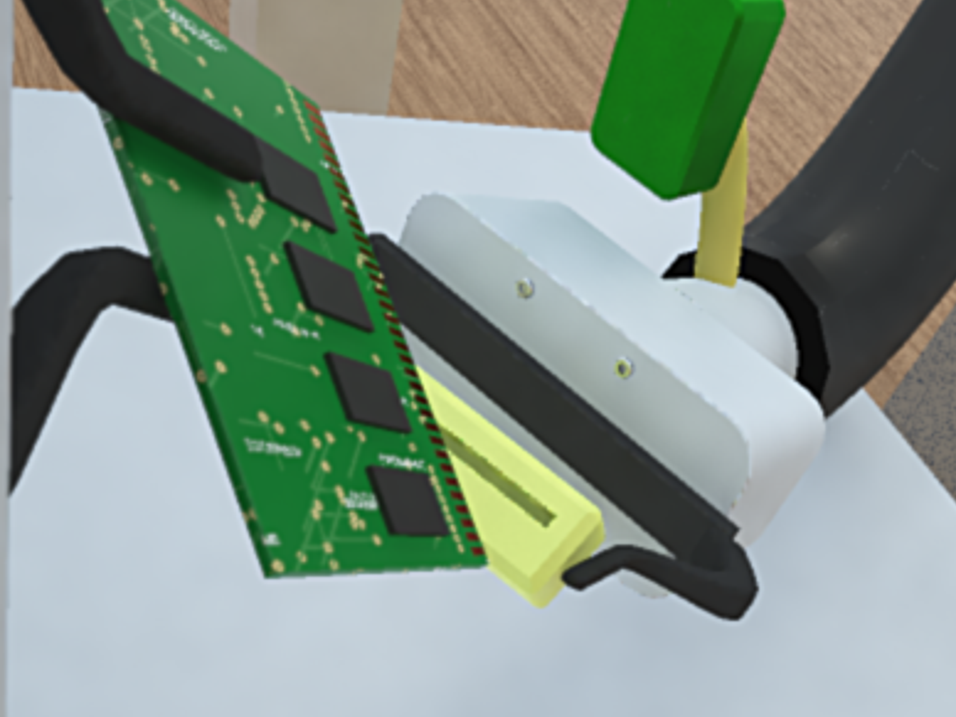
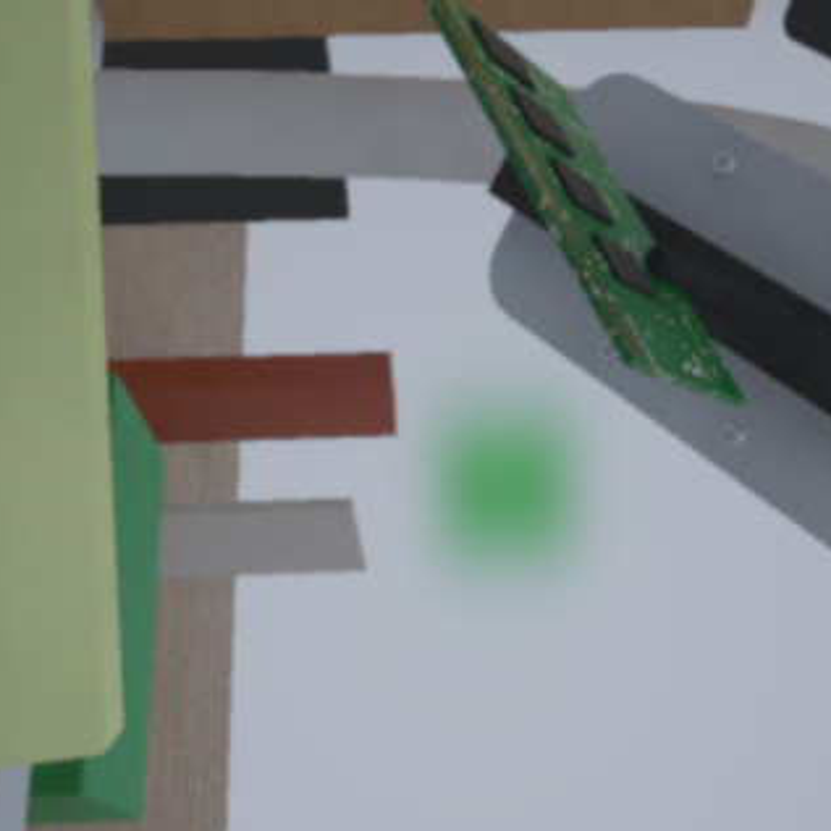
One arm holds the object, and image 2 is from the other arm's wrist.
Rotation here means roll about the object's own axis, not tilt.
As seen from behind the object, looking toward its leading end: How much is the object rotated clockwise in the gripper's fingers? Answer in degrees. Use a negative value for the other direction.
-23.4
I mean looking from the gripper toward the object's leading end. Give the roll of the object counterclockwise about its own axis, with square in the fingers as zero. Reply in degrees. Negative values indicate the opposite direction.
23.4
